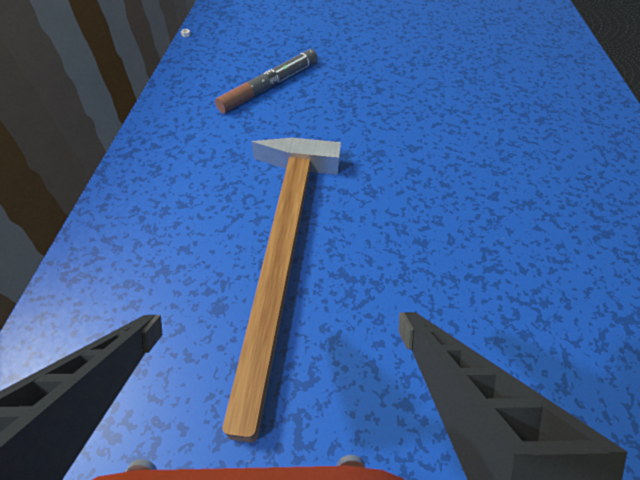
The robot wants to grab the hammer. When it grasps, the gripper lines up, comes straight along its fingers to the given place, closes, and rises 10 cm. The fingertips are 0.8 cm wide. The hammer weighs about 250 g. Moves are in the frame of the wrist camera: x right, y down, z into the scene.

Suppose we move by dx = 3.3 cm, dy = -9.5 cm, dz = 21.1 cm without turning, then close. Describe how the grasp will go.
A finger hits the hammer on the way in.

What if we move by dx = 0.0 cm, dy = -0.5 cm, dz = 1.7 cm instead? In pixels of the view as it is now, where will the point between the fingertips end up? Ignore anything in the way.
(285, 302)

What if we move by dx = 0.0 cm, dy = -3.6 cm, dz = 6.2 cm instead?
(292, 231)

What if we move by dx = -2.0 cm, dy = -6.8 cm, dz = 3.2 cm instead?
(243, 161)

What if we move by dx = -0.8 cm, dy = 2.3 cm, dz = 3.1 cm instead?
(270, 358)

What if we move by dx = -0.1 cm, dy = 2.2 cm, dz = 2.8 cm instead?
(285, 359)

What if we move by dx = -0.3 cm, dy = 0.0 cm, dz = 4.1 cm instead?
(284, 306)

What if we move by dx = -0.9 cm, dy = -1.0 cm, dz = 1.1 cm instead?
(261, 294)

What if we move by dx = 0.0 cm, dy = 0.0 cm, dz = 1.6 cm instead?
(285, 315)
